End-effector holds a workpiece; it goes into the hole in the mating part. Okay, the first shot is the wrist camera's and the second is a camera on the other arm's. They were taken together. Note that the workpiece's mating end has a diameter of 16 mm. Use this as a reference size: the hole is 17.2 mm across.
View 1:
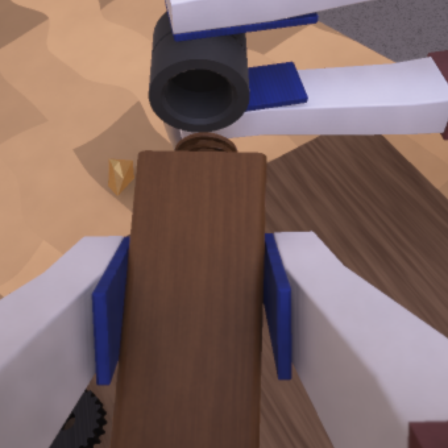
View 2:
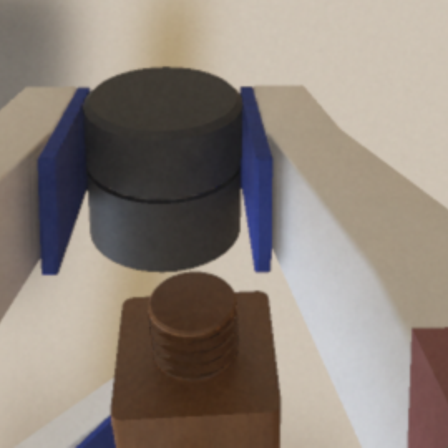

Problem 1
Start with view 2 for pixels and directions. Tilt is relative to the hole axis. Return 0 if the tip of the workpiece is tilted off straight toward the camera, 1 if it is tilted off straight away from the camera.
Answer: 0

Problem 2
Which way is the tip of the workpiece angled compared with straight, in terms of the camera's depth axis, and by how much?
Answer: Toward the camera, 2.7°

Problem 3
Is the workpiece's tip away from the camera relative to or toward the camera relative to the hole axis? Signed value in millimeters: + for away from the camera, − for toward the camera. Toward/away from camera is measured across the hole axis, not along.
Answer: -2

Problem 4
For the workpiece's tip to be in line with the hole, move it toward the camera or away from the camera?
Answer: away
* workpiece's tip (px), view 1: (206, 151)
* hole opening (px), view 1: (199, 98)
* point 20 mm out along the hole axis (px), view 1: (198, 158)
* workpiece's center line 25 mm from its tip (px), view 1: (201, 240)
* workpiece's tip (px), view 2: (192, 299)
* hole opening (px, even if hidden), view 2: (165, 224)
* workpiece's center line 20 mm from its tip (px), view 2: (198, 386)
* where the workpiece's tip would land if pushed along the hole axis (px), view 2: (191, 230)
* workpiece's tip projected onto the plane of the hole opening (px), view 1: (206, 110)

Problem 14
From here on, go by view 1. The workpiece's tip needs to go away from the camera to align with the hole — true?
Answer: no
